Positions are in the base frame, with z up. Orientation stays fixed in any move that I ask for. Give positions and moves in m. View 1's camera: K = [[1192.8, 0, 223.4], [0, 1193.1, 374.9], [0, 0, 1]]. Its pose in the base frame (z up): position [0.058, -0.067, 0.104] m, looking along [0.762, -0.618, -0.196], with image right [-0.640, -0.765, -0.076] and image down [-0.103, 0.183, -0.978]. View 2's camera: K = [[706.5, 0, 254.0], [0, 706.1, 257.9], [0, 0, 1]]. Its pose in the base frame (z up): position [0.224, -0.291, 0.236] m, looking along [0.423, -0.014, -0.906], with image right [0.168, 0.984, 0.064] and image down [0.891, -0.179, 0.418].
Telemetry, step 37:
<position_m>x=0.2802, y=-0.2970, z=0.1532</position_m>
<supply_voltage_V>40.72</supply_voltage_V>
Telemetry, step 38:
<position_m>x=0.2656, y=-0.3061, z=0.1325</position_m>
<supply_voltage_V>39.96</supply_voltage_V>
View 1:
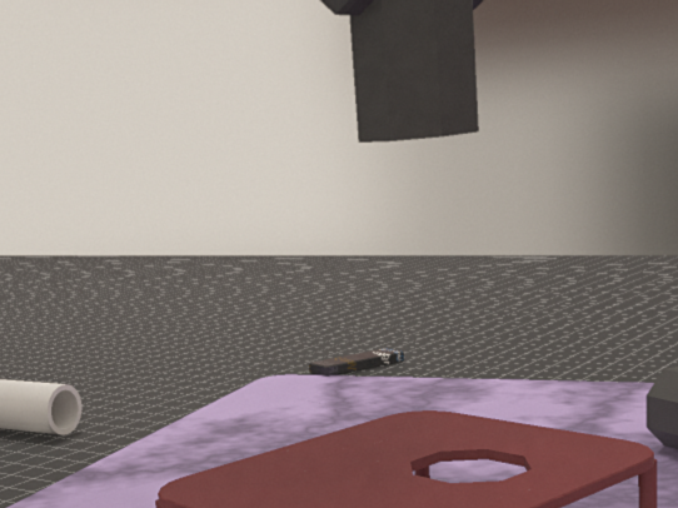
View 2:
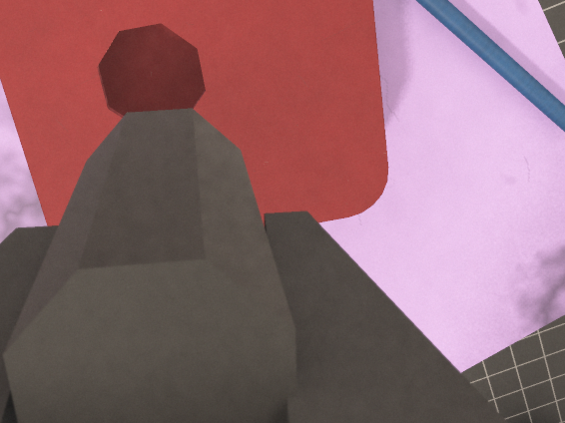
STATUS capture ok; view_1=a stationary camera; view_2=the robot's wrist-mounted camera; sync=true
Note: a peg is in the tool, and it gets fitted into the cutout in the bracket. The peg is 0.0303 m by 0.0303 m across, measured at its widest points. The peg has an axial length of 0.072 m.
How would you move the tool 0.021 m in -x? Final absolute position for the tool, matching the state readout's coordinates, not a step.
x=0.2446, y=-0.3061, z=0.1325

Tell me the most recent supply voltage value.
39.96 V
